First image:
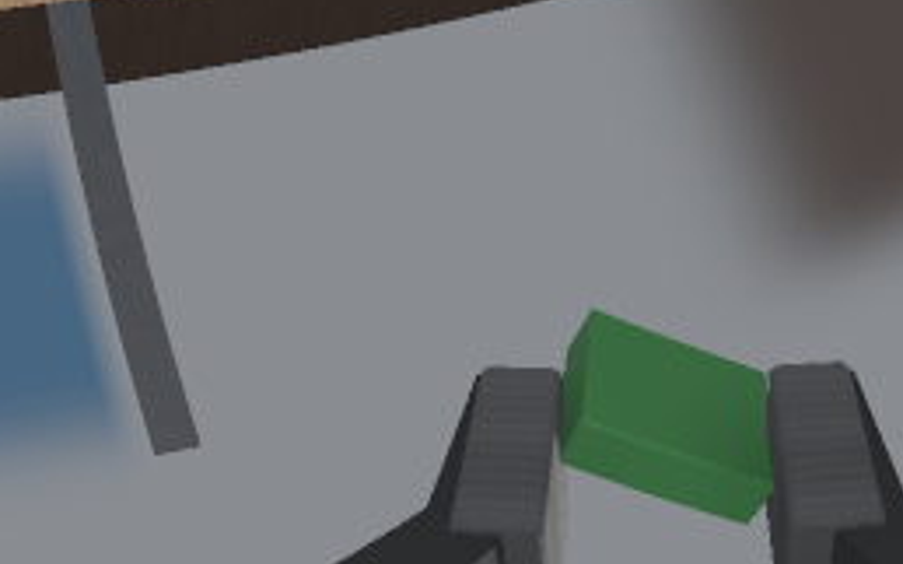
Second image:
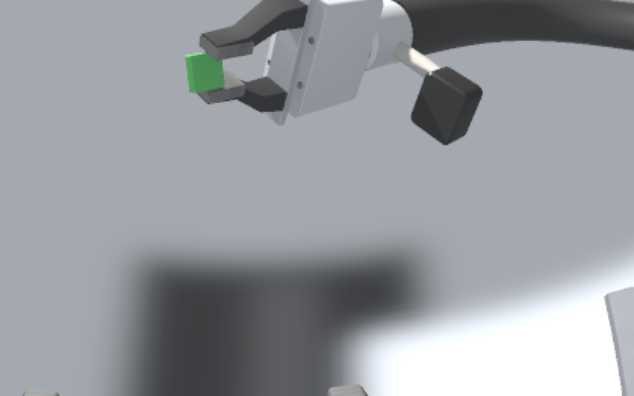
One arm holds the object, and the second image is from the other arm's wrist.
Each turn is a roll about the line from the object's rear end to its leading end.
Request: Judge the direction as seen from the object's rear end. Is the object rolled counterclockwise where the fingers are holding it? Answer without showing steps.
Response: No
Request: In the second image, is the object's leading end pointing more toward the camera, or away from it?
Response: Toward
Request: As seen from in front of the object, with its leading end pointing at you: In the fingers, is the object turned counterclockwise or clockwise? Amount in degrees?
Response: Counterclockwise, 27°
